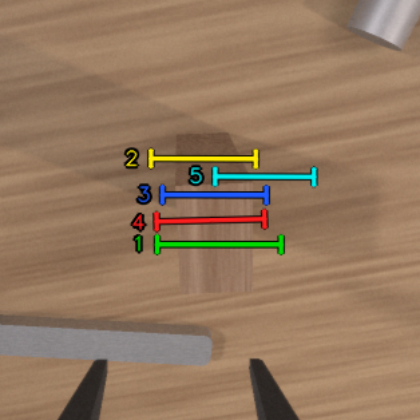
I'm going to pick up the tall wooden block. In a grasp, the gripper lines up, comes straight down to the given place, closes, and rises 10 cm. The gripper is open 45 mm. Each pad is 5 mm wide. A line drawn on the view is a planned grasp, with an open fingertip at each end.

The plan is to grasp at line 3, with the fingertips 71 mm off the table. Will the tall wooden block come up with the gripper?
Yes
